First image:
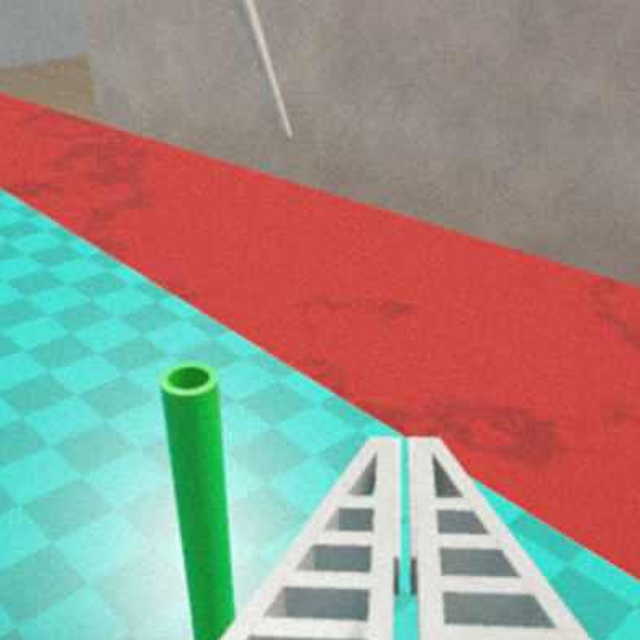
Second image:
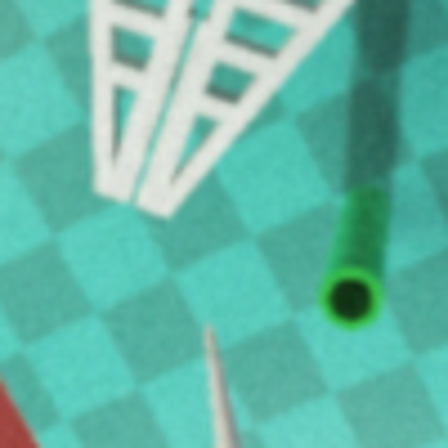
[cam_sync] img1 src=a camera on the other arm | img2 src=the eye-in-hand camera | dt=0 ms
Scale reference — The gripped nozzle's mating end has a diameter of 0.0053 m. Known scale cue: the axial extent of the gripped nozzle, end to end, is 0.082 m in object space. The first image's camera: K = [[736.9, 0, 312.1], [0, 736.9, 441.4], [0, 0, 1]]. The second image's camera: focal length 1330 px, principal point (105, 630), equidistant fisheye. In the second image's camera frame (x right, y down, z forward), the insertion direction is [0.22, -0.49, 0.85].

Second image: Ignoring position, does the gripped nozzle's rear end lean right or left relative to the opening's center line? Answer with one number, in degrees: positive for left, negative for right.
-21

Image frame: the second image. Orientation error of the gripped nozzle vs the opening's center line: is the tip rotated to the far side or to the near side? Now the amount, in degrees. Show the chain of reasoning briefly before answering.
Tip at (209, 327)
20 mm back along its center line: (227, 432)
If it were straight, that would be at (185, 372)
The difference has a component of 51.1 px to the far side
At about 7.34 px/mm, that's 51.1 / 7.34 = 7.0 mm
Its rear end leans asin(7.0 / 20) = 20° that way, so its tip points to the near side
Answer: near side, 20°

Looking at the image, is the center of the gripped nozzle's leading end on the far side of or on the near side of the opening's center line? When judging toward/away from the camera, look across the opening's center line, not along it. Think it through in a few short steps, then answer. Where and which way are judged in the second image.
The second image: tip at (209, 327), opening at (351, 299)
The first image: tip at (288, 137), opening at (188, 378)
Let g be the gap along the axis, d the offset away from the second image's camera, and s the offset to the right in the second image
s ≈ -19.1 mm
In the second image it looks 7.2 mm out along the axis: 0.27 g + 0.95 d + 0.15 s = 7.2
In the first image it looks 34.6 mm out along the axis: 0.84 g + 0.53 d + 0.12 s = 34.6
Solving: g = 45.4 mm, d = -2.3 mm
Answer: near side
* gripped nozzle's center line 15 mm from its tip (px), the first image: (252, 32)
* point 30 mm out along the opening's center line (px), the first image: (173, 226)
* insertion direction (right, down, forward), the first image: [-0.02, 0.78, 0.62]
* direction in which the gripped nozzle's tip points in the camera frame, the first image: [0.33, 0.91, 0.26]
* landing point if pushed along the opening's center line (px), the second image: (247, 252)
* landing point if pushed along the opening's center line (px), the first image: (288, 387)

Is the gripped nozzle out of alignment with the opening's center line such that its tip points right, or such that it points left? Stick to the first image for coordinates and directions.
right

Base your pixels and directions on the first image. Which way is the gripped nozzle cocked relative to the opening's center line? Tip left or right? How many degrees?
right, 18°
